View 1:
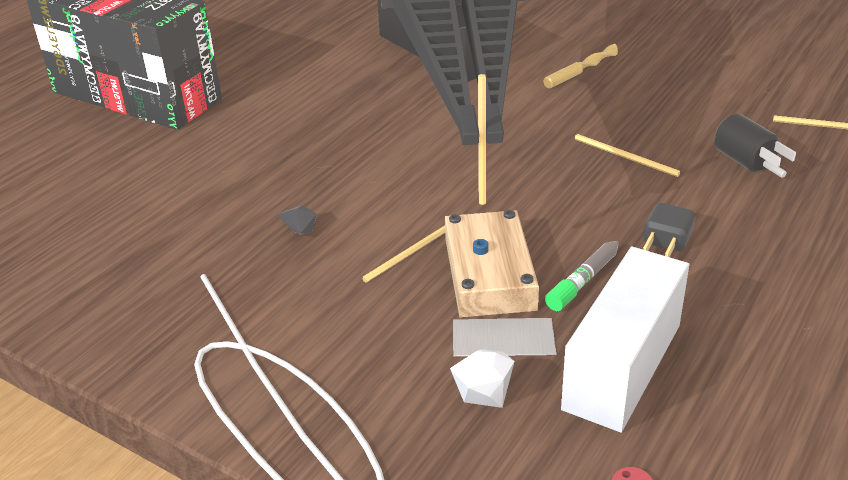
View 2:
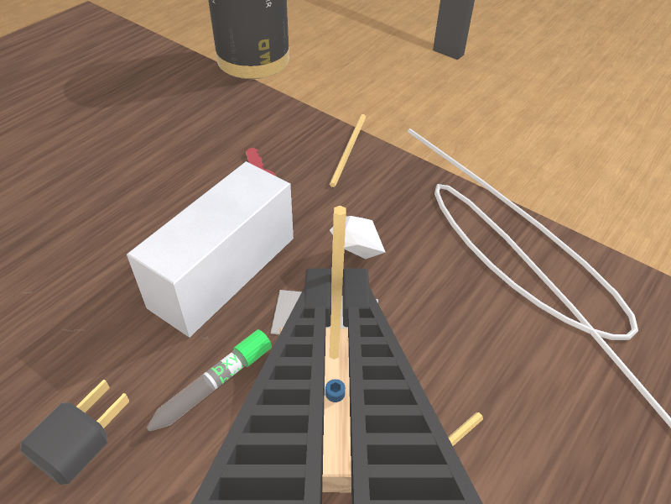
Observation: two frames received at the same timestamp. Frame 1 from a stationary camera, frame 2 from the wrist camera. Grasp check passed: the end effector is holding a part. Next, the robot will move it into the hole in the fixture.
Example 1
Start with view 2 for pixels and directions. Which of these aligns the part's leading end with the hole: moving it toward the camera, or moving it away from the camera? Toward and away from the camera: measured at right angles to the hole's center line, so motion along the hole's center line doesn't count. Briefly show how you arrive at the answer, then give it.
View 2: tip at (333, 355), hole at (335, 387)
View 1: tip at (482, 202), hole at (480, 243)
Let g be the gap along the axis, d the offset away from view 2's camera, and s the offset to the right in view 2
s ≈ -1.0 mm
In view 2 it looks 12.4 mm out along the axis: 0.49 g + 0.87 d = 12.4
In view 1 it looks 21.9 mm out along the axis: 0.8 g - 0.6 d - 0.07 s = 21.9
Solving: g = 26.7 mm, d = -0.8 mm
So: Away
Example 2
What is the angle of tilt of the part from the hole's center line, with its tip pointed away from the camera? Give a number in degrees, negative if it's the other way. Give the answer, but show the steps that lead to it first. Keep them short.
If it were straight, the part would be seen about 32° from end-on
It's seen about 34° from end-on
Its back end leans 34 - 32 = 2° away from the camera, so its tip points toward the camera
So: -2
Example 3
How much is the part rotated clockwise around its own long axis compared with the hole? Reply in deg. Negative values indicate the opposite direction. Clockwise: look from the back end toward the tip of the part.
0
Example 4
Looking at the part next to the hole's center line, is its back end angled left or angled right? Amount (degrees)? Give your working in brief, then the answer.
Tip at (333, 355)
50 mm back along its center line: (337, 271)
If it were straight, that would be at (336, 274)
The difference has a component of 1.1 px right
At about 2.98 px/mm, that's 1.1 / 2.98 = 0.4 mm
Its back end leans asin(0.4 / 50) = 0° that way
So: 0°
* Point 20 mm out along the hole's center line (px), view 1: (480, 214)
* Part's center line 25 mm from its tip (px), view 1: (482, 164)
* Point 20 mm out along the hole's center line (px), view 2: (336, 362)
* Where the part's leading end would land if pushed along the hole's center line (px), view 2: (332, 388)
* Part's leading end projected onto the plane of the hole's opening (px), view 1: (482, 242)
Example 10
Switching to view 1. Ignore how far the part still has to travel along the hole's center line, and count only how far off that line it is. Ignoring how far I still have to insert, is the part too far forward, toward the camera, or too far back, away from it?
It's too far back.
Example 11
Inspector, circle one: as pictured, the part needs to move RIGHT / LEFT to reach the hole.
Left
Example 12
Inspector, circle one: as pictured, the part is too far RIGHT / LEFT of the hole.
Right
